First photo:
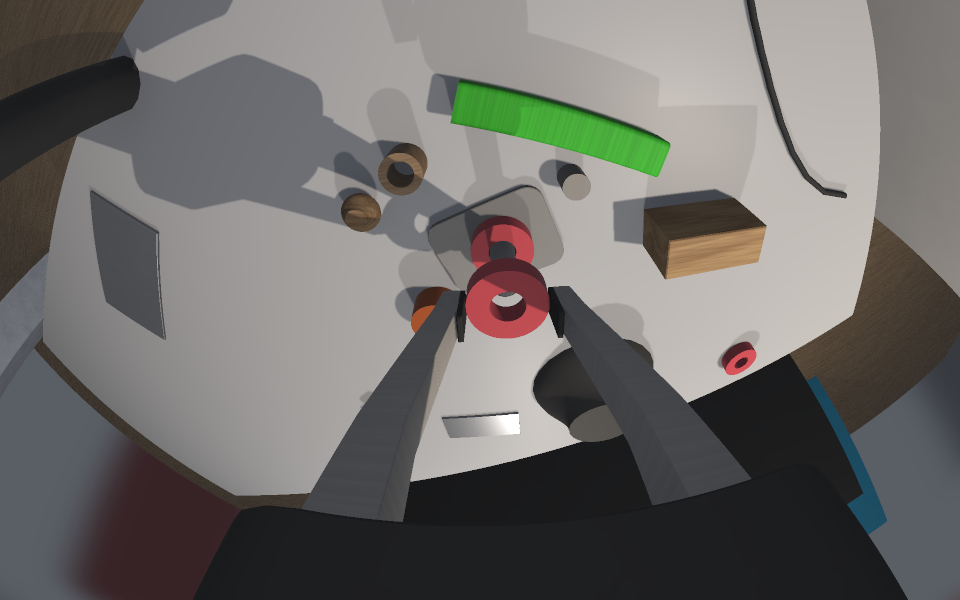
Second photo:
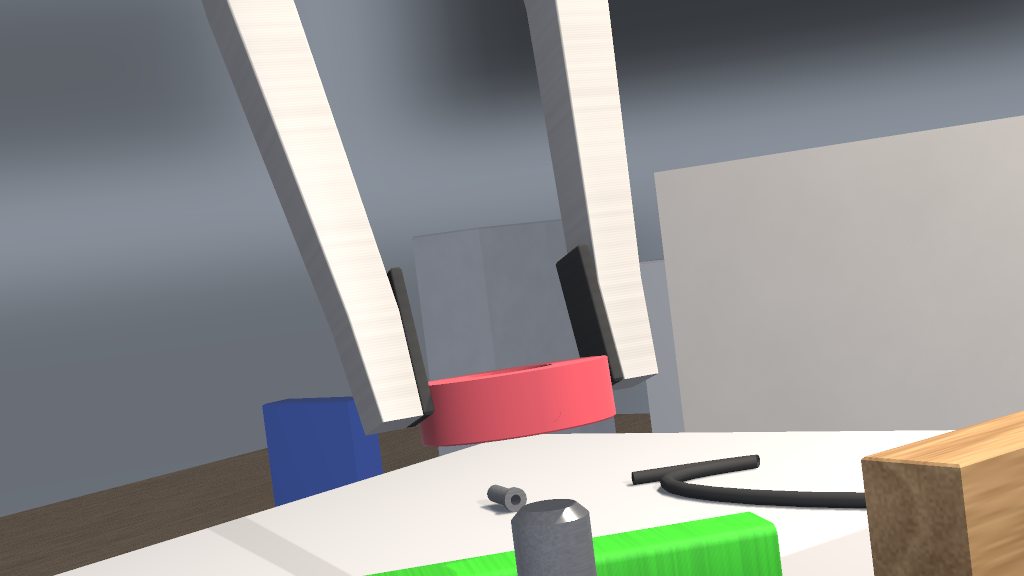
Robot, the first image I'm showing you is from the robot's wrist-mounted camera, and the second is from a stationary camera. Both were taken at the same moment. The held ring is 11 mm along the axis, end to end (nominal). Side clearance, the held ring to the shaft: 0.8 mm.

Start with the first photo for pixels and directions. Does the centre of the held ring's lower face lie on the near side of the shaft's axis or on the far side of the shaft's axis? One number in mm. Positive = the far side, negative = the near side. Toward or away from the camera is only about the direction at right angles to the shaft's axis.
-7.7
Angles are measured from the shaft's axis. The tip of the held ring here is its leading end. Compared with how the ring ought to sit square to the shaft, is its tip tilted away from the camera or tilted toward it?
Away from the camera
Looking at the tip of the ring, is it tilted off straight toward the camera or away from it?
Away
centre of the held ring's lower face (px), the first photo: (506, 292)
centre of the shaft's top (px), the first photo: (505, 288)
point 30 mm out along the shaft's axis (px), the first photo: (509, 331)
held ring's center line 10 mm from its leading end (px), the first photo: (507, 305)
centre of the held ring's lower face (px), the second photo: (519, 429)
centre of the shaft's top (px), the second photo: (548, 505)
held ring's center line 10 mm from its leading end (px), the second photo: (510, 375)
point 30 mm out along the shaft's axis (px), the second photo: (528, 338)
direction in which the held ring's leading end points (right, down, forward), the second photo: [0.15, 0.99, -0.03]
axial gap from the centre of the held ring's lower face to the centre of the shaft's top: 13.1 mm
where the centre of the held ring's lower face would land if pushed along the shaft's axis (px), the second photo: (527, 500)
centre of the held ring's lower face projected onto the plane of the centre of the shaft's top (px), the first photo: (505, 275)
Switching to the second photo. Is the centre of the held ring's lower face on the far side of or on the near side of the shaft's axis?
far side
